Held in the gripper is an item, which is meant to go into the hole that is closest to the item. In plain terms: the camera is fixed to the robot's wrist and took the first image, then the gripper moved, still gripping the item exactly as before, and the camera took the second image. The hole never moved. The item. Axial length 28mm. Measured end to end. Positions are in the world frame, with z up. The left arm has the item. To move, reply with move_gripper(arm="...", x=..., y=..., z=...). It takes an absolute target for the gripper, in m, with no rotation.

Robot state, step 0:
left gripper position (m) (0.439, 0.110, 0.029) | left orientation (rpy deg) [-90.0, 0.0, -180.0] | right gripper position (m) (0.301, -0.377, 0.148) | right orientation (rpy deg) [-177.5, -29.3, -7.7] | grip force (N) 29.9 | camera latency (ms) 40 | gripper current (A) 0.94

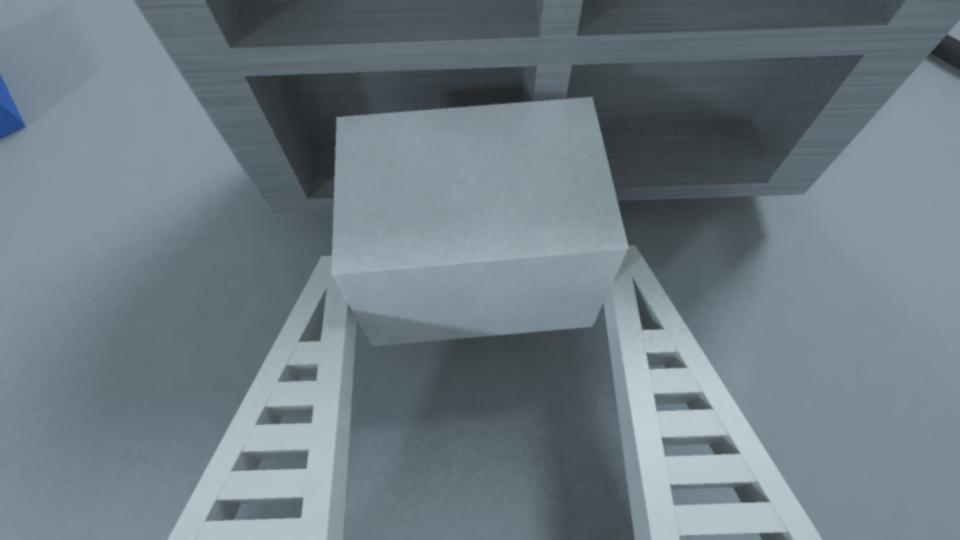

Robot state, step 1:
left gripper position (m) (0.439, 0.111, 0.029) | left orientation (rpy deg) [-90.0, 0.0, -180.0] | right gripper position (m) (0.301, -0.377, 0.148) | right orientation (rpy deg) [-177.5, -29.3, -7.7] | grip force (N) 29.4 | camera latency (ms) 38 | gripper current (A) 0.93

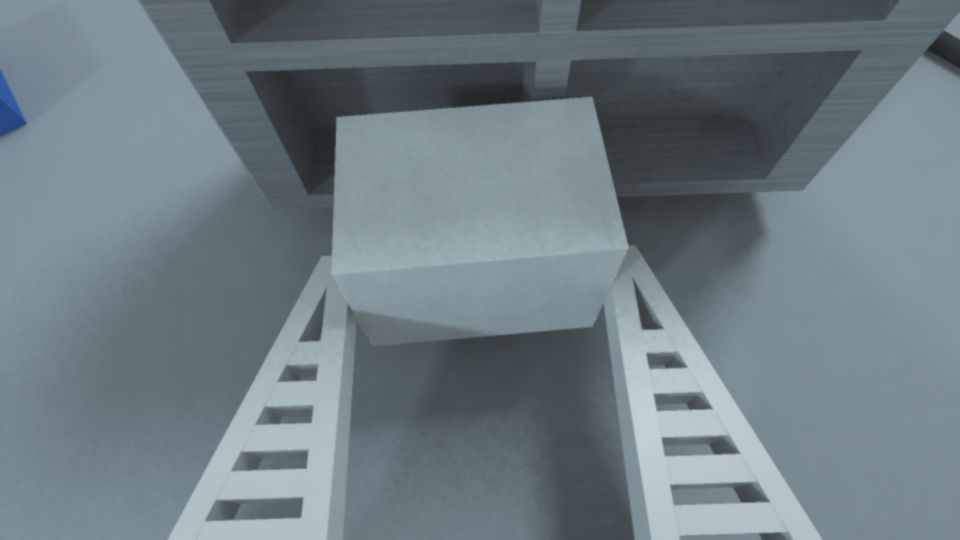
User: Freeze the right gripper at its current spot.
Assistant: move_gripper(arm="right", x=0.301, y=-0.377, z=0.148)
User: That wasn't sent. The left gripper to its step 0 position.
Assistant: move_gripper(arm="left", x=0.439, y=0.110, z=0.029)
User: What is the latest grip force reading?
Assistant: 29.4 N
